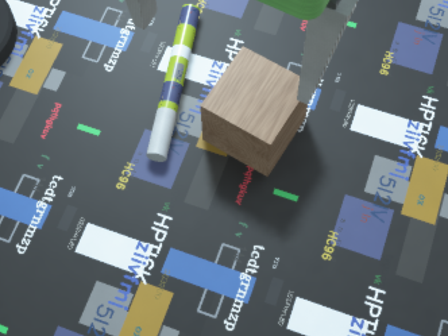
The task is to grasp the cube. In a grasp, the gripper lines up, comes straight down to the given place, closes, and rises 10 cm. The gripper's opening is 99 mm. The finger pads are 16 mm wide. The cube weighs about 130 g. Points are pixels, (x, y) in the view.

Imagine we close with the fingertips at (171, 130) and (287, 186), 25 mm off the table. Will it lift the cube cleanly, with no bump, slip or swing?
No.
